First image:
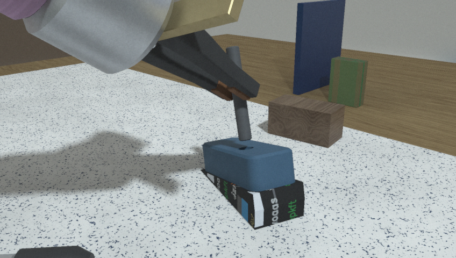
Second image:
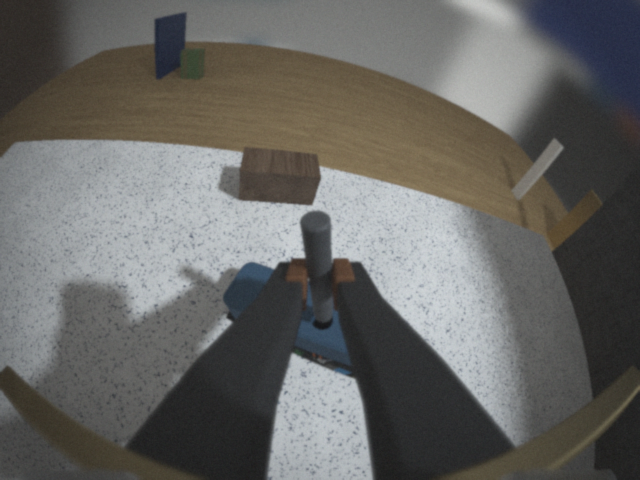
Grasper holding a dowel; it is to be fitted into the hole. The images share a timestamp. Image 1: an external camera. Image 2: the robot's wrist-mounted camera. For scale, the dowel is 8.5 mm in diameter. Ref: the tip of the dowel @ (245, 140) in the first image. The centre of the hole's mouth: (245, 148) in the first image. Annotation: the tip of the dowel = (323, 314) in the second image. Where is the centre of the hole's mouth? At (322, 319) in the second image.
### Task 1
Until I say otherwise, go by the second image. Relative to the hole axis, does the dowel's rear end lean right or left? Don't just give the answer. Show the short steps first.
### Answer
Tip at (323, 314)
50 mm back along its center line: (317, 241)
If it were straight, that would be at (325, 242)
The difference has a component of 7.9 px left
At about 3.39 px/mm, that's 7.9 / 3.39 = 2.3 mm
Its rear end leans asin(2.3 / 50) = 3° that way, so its tip points right
Final answer: Left
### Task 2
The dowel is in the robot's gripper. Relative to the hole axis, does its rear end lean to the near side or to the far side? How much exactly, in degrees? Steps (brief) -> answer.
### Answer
Tip at (323, 314)
50 mm back along its center line: (317, 241)
If it were straight, that would be at (325, 242)
The difference has a component of 0.5 px to the far side
At about 2.55 px/mm, that's 0.5 / 2.55 = 0.2 mm
Its rear end leans asin(0.2 / 50) = 0° that way
Final answer: 0°
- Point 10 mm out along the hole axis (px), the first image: (243, 132)
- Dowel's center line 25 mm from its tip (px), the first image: (239, 101)
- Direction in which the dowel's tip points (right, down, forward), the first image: [0.14, 0.99, 0.08]
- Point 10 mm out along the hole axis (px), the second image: (322, 310)
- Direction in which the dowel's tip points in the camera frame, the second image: [0.05, 0.67, 0.74]
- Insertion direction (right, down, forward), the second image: [0.00, 0.67, 0.75]
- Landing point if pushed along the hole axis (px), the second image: (323, 319)
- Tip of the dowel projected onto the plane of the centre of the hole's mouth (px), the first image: (246, 148)
